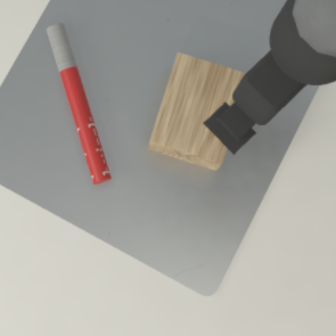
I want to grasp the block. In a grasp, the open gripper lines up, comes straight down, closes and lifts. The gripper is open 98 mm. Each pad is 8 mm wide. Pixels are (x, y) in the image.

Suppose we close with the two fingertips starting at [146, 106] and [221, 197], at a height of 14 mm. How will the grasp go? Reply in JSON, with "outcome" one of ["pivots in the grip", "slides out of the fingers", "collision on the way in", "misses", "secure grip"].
{"outcome": "slides out of the fingers"}
